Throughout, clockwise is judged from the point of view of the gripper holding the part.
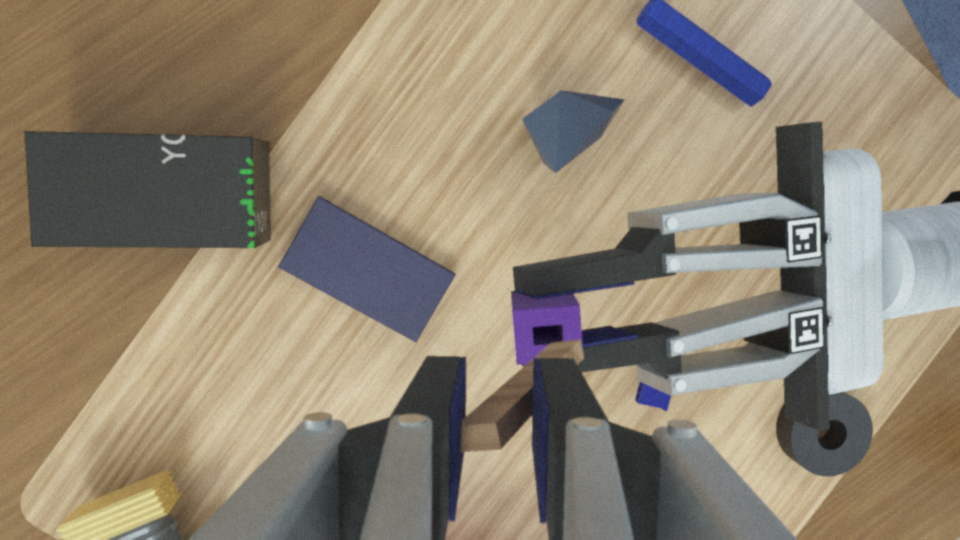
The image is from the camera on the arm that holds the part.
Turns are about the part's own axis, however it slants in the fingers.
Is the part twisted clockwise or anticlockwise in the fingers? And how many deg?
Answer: anticlockwise, 13°
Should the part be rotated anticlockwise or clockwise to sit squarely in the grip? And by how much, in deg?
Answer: clockwise, 13°
